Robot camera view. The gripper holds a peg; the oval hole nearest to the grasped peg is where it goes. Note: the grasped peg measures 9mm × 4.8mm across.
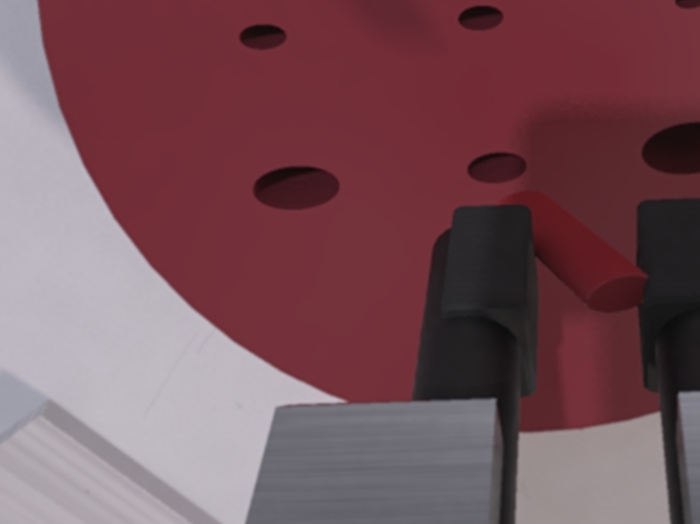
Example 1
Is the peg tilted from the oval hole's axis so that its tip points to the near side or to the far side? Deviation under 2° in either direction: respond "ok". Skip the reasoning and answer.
far side
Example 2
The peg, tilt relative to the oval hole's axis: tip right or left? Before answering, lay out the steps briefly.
Tip at (521, 206)
30 mm back along its center line: (603, 277)
If it were straight, that would be at (537, 317)
The difference has a component of 70.0 px right
At about 8.17 px/mm, that's 70.0 / 8.17 = 8.6 mm
Its rear end leans asin(8.6 / 30) = 17° that way, so its tip points left
So: left
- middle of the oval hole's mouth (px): (497, 167)
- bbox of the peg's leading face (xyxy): [492, 190, 549, 222]
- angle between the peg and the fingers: 31°
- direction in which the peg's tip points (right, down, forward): [-0.40, -0.32, 0.86]
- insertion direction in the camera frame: [-0.13, -0.48, 0.87]
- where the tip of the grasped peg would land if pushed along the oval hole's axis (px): (515, 165)
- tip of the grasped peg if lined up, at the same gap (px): (501, 209)
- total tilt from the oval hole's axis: 18°
